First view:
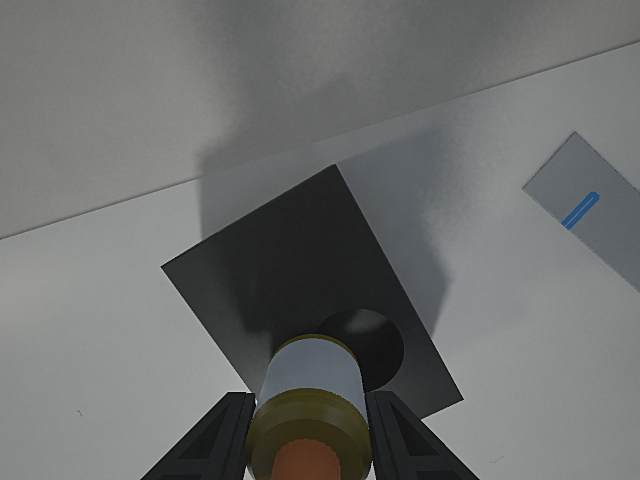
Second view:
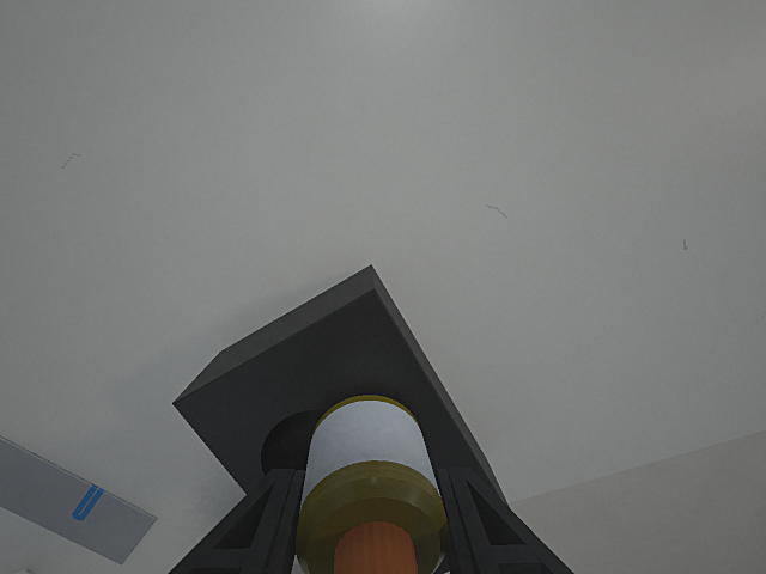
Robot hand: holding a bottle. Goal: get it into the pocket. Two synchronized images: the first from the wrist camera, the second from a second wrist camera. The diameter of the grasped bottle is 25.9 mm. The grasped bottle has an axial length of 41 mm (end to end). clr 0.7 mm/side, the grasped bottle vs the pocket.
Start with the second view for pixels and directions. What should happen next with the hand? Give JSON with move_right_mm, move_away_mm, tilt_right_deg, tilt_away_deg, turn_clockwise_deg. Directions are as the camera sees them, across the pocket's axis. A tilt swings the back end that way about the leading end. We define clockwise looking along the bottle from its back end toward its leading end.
{"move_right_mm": -11.3, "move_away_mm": 6.7, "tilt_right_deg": -2, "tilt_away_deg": 0, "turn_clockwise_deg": 0}
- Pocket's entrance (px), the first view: (356, 352)
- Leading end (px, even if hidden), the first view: (314, 371)
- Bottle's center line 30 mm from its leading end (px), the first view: (306, 469)
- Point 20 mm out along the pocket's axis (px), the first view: (366, 405)
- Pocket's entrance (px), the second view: (317, 459)
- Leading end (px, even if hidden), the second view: (366, 439)
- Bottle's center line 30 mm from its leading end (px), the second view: (374, 558)
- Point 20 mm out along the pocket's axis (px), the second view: (305, 532)
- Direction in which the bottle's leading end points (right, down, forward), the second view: [-0.09, -0.24, 0.97]
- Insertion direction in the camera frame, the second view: [-0.05, -0.23, 0.97]
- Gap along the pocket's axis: 0.5 mm
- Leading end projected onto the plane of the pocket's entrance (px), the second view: (366, 438)
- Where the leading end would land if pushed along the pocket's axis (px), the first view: (314, 370)
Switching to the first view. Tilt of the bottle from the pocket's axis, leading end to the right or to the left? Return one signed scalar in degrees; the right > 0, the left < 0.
1.9
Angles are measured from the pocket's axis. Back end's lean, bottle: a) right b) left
b
